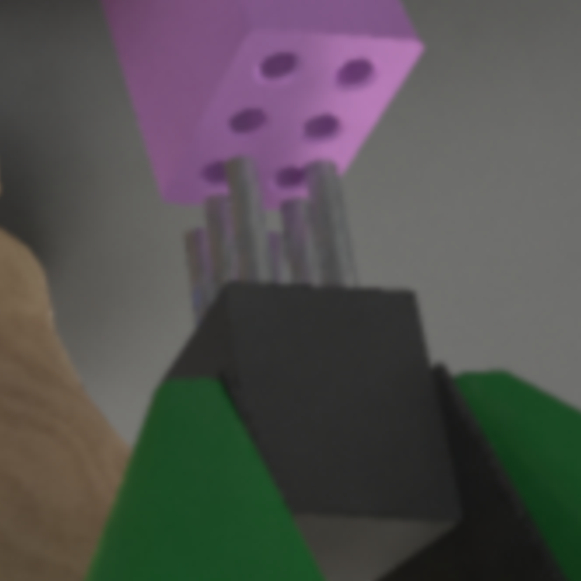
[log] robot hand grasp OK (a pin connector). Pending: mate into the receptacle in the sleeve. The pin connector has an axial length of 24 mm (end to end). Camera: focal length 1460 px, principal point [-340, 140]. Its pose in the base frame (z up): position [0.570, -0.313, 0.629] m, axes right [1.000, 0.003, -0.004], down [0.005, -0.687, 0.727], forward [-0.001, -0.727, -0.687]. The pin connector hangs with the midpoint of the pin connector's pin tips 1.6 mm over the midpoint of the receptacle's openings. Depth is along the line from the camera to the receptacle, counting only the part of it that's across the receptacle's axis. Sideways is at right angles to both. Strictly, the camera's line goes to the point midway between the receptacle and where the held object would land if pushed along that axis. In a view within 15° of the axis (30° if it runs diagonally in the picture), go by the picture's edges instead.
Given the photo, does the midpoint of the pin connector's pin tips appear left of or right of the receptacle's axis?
Left

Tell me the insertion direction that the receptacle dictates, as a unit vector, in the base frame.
[0.00, 0.00, -1.00]

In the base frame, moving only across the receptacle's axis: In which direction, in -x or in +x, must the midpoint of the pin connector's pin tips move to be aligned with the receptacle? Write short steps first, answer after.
Move right ≈ 3.4 mm, along [0.87, 0.49, 0.00]
Move away from the camera ≈ -4.7 mm, along [0.49, -0.87, 0.00]
x: 3.4 × 0.87 + -4.7 × 0.49 = 0.7 mm
So: +x

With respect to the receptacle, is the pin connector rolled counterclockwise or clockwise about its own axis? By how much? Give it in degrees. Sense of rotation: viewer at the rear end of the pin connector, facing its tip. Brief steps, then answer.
Across its tip, its midline runs from [208, 199] to [305, 204]
Matched to the receptacle, that would run from [210, 196] to [302, 207]
So it's rolled about 8° counterclockwise
So: Counterclockwise, 8°

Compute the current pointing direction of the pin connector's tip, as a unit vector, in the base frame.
[0.07, 0.21, -0.97]

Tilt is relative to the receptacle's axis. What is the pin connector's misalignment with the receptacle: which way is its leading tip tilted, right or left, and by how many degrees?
Right, 10 degrees

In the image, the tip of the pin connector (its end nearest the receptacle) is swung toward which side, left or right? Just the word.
right

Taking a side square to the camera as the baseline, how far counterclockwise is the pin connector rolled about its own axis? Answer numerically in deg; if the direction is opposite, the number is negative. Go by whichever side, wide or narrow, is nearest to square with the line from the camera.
-20

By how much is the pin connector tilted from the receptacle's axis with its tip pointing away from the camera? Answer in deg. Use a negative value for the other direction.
-9

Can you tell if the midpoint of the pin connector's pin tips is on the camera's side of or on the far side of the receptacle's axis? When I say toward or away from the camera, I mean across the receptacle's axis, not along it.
Far side
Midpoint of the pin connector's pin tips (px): [256, 202]
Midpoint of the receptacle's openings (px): [285, 126]
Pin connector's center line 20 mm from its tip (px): [299, 485]
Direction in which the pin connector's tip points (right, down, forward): [0.08, -0.85, 0.51]
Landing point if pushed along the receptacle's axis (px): [250, 184]
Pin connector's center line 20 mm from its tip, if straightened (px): [349, 456]
